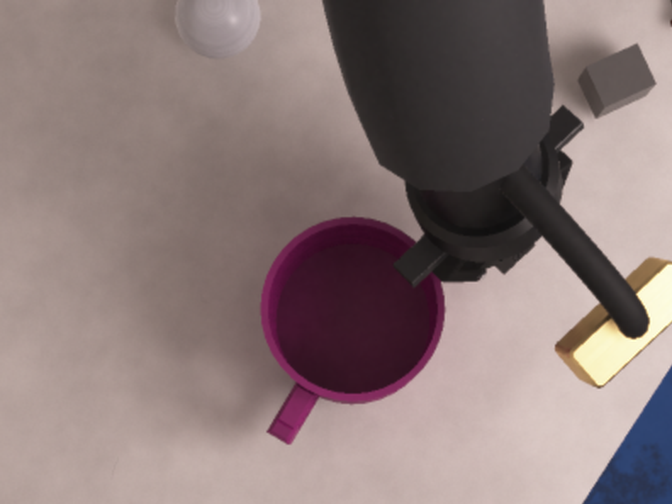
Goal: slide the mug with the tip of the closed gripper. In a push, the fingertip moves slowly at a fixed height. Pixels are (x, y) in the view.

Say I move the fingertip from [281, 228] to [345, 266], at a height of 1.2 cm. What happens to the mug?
It slides, and turns clockwise by about 15° (seen from above).
